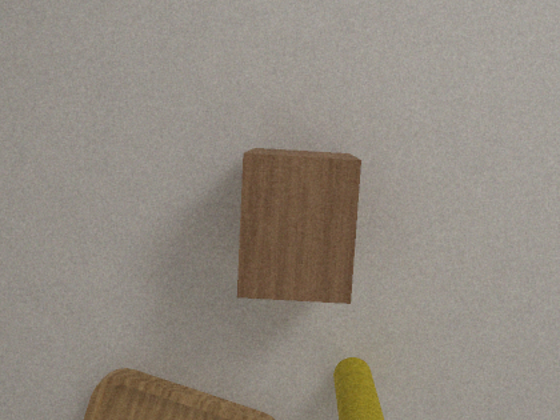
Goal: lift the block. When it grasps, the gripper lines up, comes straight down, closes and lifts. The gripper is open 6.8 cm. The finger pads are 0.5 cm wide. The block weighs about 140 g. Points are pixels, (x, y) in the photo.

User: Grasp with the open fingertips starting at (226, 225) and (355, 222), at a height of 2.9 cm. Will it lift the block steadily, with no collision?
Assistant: Yes.
